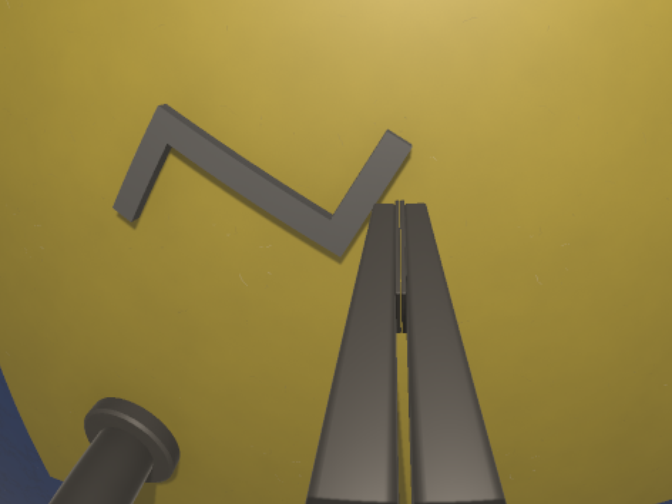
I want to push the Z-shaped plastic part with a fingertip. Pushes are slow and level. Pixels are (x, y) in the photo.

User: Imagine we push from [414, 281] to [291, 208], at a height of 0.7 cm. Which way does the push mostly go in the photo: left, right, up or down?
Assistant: left

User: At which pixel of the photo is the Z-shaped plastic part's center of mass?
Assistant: [248, 179]

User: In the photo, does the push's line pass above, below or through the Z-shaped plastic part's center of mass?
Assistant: Through it

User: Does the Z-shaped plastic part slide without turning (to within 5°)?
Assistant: Yes.
